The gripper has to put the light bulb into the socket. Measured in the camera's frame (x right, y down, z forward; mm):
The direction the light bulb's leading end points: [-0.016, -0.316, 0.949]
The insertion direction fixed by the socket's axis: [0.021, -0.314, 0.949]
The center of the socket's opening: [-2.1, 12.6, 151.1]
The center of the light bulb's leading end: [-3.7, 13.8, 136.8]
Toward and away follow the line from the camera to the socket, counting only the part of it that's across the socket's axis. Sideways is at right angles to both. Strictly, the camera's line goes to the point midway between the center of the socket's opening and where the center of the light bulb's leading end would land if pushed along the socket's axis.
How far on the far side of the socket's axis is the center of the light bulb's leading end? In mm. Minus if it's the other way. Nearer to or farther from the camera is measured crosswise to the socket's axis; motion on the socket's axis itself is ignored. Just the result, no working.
-3.2
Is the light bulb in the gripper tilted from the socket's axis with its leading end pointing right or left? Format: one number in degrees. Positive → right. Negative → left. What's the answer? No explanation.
-2
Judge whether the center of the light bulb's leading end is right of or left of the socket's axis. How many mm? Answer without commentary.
1.7 mm left
